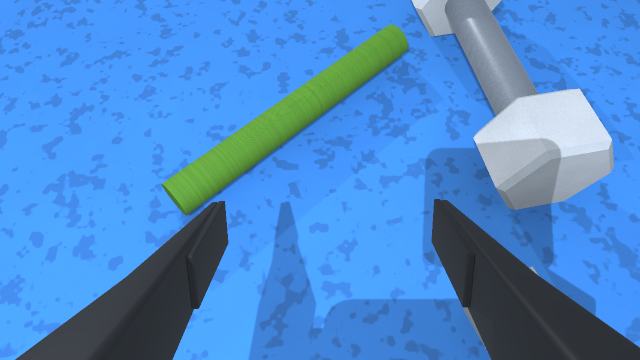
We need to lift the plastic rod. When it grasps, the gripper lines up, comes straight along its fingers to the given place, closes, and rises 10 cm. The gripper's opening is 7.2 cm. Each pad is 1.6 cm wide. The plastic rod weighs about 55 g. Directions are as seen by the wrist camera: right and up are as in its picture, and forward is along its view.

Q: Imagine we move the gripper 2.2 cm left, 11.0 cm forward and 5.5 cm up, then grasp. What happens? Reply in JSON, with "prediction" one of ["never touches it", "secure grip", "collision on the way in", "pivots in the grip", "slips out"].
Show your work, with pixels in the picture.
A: Open fingertips: (226, 110) and (349, 109)
Their height above the table: 1.5 cm
Way in: clear.
The fingers overlap it by 1.9 cm from their tips.
They meet a corner or a slope.
That's too steep for friction to hold.
Answer: {"prediction": "slips out"}

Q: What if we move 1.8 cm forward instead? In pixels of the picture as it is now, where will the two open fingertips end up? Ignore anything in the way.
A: (236, 218) and (421, 216)

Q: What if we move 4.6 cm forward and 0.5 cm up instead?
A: (247, 201) and (408, 199)

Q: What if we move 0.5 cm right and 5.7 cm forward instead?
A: (261, 211) and (414, 210)
